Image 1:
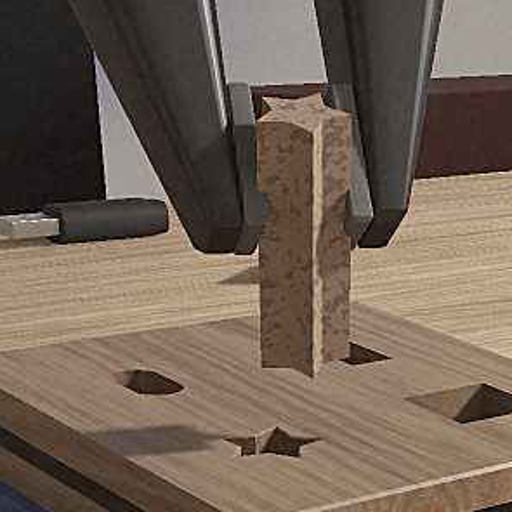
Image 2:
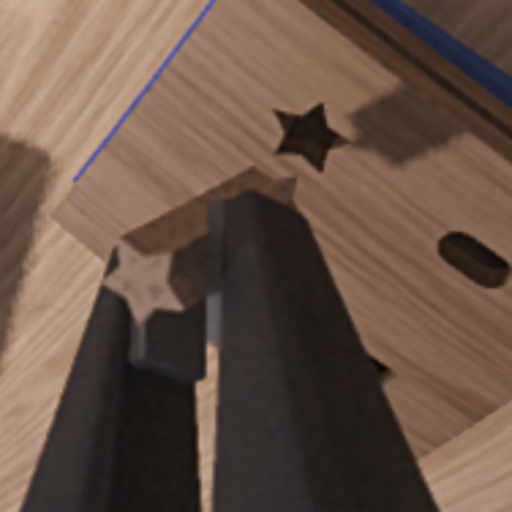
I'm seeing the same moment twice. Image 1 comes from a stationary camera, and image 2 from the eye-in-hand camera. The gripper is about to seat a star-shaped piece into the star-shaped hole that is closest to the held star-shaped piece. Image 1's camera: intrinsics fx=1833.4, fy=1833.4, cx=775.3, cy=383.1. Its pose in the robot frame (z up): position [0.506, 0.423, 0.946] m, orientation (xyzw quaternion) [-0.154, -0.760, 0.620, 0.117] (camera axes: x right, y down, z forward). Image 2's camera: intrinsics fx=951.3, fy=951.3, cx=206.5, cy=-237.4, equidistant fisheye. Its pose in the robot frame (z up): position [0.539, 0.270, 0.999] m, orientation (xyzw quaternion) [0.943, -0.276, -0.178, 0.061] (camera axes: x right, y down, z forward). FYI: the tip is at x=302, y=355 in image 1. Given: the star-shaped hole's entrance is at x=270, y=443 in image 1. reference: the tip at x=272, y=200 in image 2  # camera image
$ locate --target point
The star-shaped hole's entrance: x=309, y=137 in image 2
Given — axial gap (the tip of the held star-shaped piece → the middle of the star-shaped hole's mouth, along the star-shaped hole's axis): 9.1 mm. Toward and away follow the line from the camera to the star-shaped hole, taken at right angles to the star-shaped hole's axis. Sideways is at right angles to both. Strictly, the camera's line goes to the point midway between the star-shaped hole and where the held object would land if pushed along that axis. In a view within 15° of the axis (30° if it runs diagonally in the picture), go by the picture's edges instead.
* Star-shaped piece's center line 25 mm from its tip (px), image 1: x=300, y=150
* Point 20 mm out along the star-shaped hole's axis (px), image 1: x=268, y=265
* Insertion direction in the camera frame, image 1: [-0.07, 0.96, 0.28]
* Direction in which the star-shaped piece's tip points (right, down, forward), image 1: [-0.13, 0.84, 0.53]
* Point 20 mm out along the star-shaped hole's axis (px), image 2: x=254, y=223
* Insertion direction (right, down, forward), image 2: [0.39, -0.15, 0.91]
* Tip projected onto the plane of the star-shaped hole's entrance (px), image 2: x=295, y=163
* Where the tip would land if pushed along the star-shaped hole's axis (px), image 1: x=302, y=433
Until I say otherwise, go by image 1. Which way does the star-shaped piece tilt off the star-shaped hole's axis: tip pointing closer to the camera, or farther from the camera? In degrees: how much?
Farther, 16.5 deg
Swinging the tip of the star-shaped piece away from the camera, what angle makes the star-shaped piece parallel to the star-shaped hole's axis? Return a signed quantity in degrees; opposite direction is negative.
-16.5
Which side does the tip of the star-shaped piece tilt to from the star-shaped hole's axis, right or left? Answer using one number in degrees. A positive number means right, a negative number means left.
0.2
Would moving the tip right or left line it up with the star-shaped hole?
Left
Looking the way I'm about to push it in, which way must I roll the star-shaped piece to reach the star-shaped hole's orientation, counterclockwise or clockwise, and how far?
Counterclockwise, 18.3°.
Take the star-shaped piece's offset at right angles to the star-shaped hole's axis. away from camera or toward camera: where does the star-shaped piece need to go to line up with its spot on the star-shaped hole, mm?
toward camera, 3 mm
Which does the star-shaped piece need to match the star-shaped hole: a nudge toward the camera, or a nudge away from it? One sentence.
It needs a nudge toward the camera.
